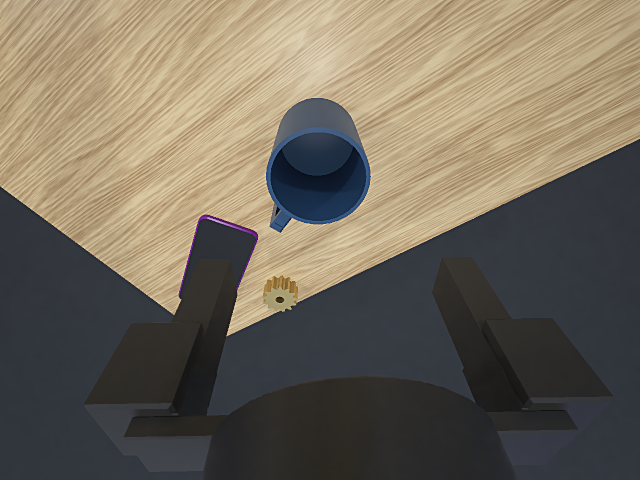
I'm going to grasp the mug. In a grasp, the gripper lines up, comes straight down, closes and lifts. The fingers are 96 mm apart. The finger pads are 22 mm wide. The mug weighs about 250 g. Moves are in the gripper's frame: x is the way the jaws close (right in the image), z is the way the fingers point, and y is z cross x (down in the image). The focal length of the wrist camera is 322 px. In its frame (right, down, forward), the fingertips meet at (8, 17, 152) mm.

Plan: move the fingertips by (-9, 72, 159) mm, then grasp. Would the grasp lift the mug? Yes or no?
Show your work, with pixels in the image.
Open fingertips: (268, 225) and (363, 224)
Their height above the table: 61 mm
Way in: clear.
The fingers overlap it by 25 mm from their tips.
They only catch its edge, so the first finger pushes it aside.
Answer: No

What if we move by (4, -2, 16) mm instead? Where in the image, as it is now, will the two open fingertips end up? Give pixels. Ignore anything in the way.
(248, 252) and (435, 251)

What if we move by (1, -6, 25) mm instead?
(244, 236) and (426, 235)
